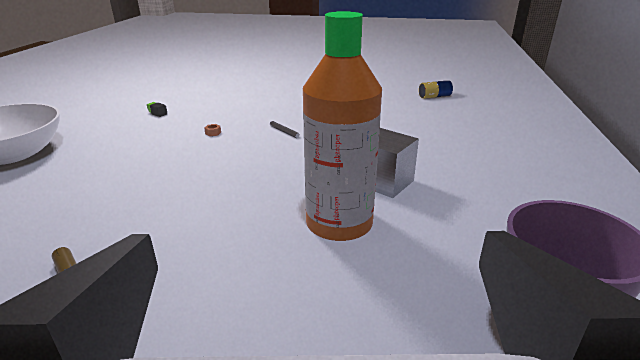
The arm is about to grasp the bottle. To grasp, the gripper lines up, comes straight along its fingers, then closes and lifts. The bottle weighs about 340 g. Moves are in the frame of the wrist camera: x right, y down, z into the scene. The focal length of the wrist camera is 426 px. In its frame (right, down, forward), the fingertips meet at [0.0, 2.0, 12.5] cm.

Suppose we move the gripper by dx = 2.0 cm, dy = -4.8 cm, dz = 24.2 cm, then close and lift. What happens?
It's held firmly, and lifts cleanly.

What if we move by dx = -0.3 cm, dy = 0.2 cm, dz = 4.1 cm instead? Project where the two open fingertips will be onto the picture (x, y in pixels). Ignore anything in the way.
[188, 238] and [435, 236]

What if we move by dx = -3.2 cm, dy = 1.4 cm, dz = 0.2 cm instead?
[47, 296] and [370, 293]
